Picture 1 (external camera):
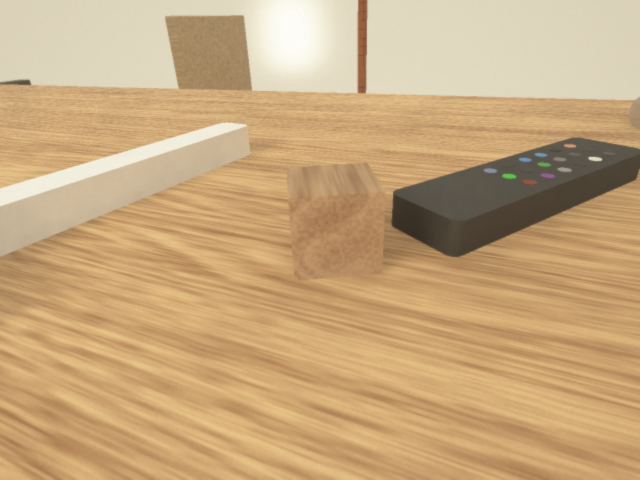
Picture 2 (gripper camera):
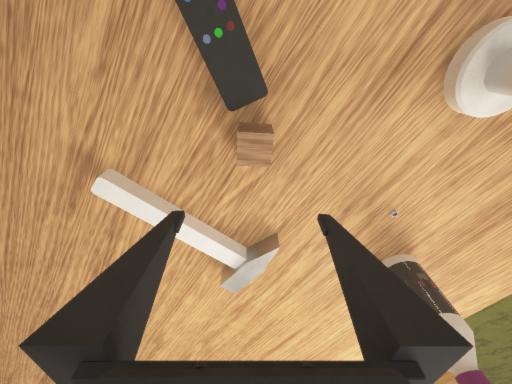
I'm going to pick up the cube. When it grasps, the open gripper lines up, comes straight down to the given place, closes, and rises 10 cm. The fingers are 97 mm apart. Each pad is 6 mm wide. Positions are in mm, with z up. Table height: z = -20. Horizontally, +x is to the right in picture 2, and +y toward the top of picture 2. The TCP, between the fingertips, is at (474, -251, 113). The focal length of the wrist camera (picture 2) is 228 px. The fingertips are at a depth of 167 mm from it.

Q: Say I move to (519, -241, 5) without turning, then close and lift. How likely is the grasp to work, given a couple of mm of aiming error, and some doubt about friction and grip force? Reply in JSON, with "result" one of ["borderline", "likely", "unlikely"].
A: {"result": "unlikely"}

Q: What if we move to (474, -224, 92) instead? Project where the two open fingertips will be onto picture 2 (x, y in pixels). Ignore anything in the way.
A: (186, 167) and (315, 171)

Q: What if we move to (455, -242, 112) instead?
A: (155, 203) and (291, 206)

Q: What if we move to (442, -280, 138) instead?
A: (135, 269) and (275, 271)

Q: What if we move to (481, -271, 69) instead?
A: (207, 202) and (310, 205)

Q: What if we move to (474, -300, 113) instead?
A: (194, 260) and (309, 262)

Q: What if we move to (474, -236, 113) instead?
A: (181, 195) and (320, 199)

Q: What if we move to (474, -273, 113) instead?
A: (189, 235) and (313, 238)
